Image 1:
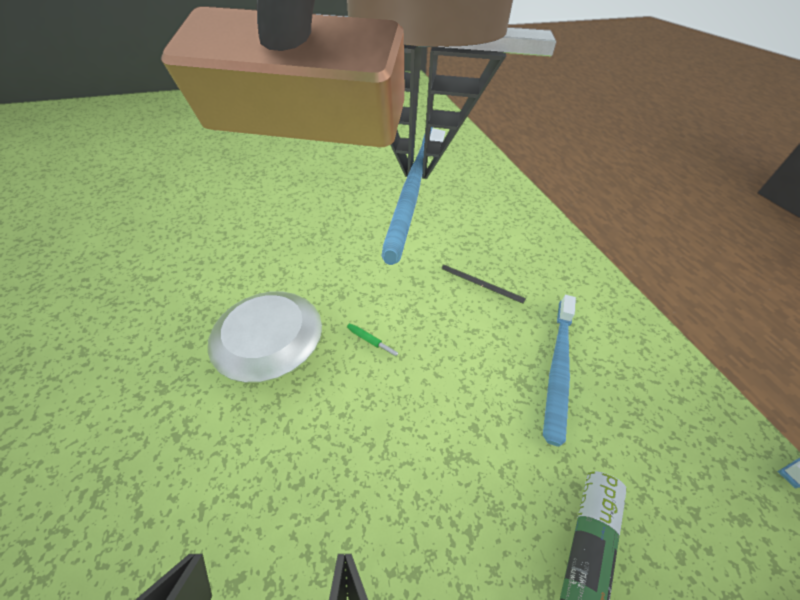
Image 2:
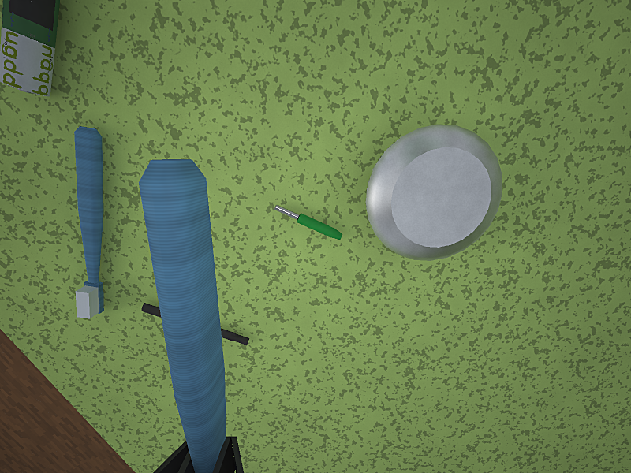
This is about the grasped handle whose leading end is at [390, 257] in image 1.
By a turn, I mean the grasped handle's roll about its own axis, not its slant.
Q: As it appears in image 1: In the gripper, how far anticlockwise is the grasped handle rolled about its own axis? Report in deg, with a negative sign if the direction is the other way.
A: -7

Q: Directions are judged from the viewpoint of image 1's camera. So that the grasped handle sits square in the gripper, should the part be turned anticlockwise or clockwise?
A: Anticlockwise

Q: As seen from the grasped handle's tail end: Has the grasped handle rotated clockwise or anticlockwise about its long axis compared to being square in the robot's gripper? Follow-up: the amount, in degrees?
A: Anticlockwise, 7°

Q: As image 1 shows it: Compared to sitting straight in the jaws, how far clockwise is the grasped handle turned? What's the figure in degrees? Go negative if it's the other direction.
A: 7
